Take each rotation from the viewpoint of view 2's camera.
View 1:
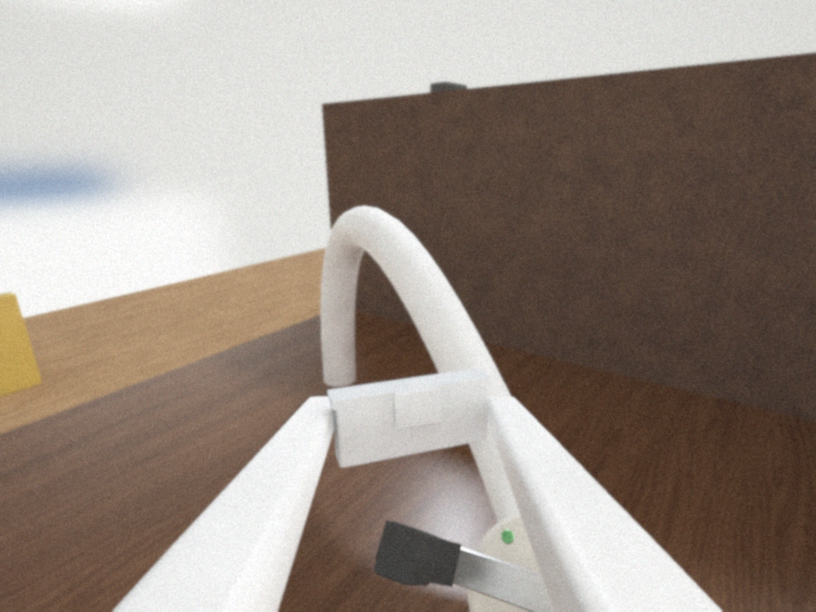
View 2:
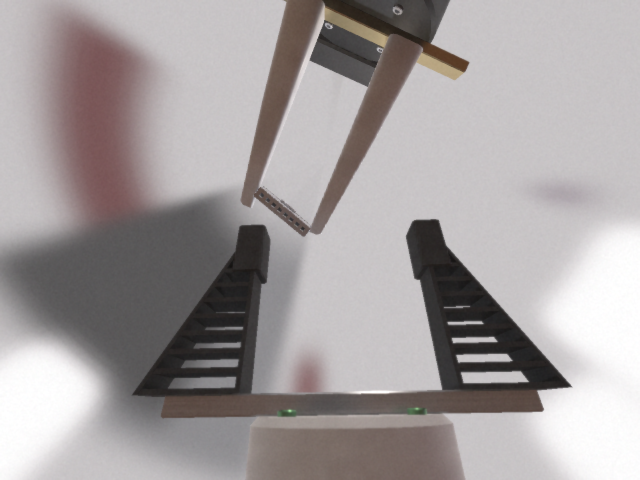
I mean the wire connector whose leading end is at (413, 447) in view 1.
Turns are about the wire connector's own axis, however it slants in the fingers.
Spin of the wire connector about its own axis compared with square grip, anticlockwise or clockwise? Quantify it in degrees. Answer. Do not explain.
17.7° clockwise
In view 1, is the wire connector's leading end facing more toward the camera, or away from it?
Away
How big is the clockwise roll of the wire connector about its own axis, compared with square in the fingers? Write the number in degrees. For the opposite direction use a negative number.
17.7
